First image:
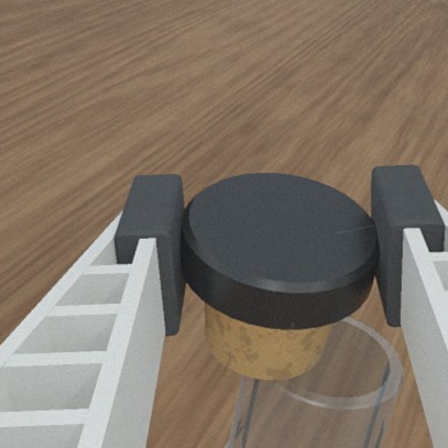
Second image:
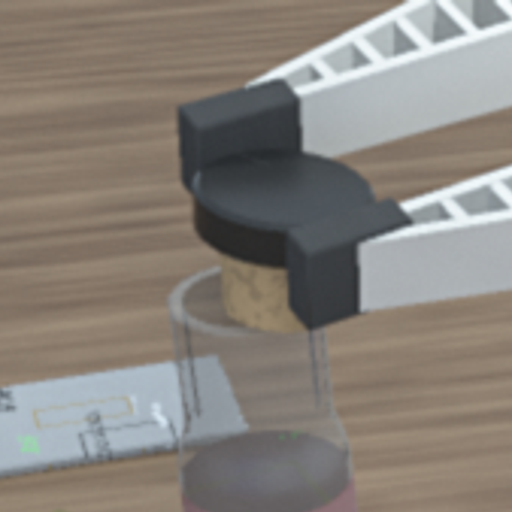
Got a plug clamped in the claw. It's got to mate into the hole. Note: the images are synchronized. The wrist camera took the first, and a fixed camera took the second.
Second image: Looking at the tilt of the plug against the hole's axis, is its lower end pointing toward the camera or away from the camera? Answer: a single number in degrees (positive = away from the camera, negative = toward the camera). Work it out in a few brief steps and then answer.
Lower end at (281, 305)
20 mm back along its center line: (284, 203)
If it were straight, that would be at (270, 203)
The difference has a component of 0.0 px toward the camera
At about 2.62 px/mm, that's 0.0 / 2.62 = 0.0 mm
Its upper end leans asin(0.0 / 20) = 0° that way
Answer: 0

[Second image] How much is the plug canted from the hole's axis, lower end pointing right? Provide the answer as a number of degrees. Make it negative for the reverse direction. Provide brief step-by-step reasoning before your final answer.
Lower end at (281, 305)
20 mm back along its center line: (284, 203)
If it were straight, that would be at (270, 203)
The difference has a component of 13.9 px right
At about 5.88 px/mm, that's 13.9 / 5.88 = 2.4 mm
Its upper end leans asin(2.4 / 20) = 7° that way, so its lower end points left
Answer: -7

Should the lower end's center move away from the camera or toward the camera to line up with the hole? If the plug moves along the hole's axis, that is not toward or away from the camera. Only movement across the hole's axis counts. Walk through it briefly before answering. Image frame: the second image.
The second image: lower end at (281, 305), hole at (245, 297)
The first image: lower end at (264, 335), hole at (326, 353)
Let g be the gap along the axis, d the offset away from the second image's camera, and s the offset to the right in the second image
s ≈ 6.2 mm
In the second image it looks -1.9 mm out along the axis: 0.88 g + 0.47 d = -1.9
In the first image it looks -10.7 mm across the axis (right is positive): 0.98 d - 0.21 s = -10.7
Solving: g = 3.0 mm, d = -9.6 mm
Answer: away
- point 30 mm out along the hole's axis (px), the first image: (365, 201)
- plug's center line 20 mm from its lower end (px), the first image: (280, 240)
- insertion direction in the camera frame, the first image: [-0.18, 0.89, 0.43]
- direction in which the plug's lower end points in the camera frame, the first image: [-0.13, 0.84, 0.53]
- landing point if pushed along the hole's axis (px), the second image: (283, 320)
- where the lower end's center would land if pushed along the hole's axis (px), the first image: (261, 350)

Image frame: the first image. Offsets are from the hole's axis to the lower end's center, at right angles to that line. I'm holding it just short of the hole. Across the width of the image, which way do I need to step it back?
To the right.

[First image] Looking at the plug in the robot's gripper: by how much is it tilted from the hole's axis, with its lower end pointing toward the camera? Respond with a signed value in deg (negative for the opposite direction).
-7

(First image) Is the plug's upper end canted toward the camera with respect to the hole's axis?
yes

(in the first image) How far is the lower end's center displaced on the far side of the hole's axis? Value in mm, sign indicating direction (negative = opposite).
-3.6

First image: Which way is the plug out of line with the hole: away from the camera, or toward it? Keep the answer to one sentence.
It is out of line toward the camera.
